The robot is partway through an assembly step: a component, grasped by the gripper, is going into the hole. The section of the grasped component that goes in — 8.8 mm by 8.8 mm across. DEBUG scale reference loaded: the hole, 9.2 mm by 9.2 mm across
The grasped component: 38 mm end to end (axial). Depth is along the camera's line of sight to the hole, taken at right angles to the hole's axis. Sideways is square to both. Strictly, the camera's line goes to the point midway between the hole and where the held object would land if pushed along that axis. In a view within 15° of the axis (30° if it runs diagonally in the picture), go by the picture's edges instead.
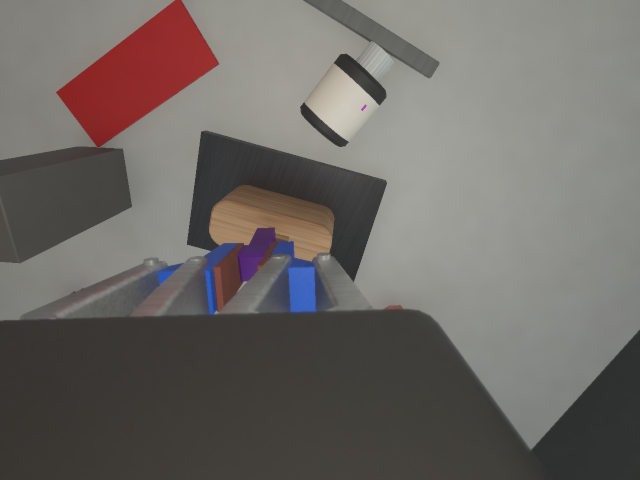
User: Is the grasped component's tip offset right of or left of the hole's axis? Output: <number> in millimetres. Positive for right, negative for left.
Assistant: -6.8

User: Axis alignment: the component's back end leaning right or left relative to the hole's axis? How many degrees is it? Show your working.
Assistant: Tip at (266, 236)
30 mm back along its center line: (256, 260)
If it were straight, that would be at (251, 261)
The difference has a component of 4.2 px right
At about 2.37 px/mm, that's 4.2 / 2.37 = 1.8 mm
Its back end leans asin(1.8 / 30) = 3° that way, so its tip points left
Answer: Right, 3°

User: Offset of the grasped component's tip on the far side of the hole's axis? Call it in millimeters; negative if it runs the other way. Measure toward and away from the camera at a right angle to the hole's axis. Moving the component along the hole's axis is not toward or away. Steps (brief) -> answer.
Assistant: Tip at (266, 236), hole at (278, 242)
Gap along the axis ≈ 4.0 mm
Pushed straight in, it lands at (268, 233)
Its miss has a component of 3.8 px towards the camera
Scale that way ≈ 1.77 px/mm
Offset = 3.8 / 1.77 = 2.1 mm
Answer: -2.1

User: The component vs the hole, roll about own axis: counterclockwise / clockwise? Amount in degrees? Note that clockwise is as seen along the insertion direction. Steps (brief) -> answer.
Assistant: Across its tip, its midline runs from (258, 236) to (275, 235)
Matched to the hole, that would run from (258, 233) to (275, 238)
So it's rolled about 16° counterclockwise
Answer: Counterclockwise, 16°

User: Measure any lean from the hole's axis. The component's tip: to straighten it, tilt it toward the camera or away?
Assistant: Toward, by 2°.

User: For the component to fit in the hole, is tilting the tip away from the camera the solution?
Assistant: No
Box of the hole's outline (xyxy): [268, 232, 288, 252]
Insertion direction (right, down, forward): [0.06, -0.36, 0.93]
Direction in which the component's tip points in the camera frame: [-0.01, -0.36, 0.93]
